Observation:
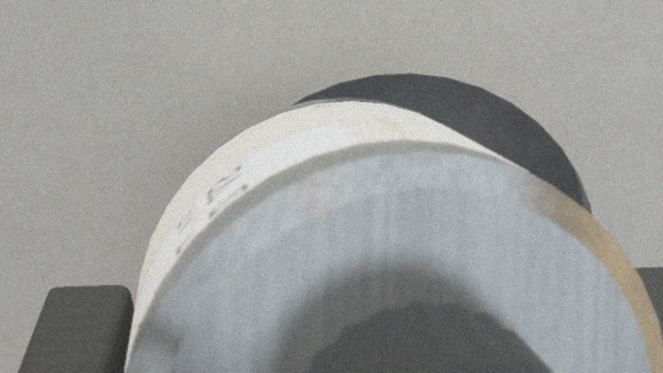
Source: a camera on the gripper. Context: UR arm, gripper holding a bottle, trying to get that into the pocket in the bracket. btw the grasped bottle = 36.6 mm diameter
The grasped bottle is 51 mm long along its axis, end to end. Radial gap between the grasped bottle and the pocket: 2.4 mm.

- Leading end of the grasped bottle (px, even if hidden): (337, 282)
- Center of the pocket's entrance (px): (401, 266)
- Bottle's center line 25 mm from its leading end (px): (381, 368)
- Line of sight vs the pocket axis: 25 deg
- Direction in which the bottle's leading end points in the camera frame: [-0.29, -0.04, 0.96]
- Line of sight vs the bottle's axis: 17 deg
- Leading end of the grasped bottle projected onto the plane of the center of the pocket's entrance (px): (338, 259)
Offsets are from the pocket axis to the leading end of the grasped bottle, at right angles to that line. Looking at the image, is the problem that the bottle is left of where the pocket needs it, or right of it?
It's left of it.
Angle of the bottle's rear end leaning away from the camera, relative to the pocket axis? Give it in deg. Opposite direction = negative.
-10
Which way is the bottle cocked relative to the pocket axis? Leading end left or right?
Left
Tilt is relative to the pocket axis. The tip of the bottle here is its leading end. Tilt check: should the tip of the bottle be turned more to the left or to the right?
right
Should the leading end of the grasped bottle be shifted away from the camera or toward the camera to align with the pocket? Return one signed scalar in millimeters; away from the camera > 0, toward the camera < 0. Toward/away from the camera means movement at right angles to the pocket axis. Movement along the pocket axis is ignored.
1.1
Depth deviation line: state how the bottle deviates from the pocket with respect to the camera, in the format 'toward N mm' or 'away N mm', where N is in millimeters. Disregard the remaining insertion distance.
toward 1.1 mm
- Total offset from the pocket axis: 6.5 mm
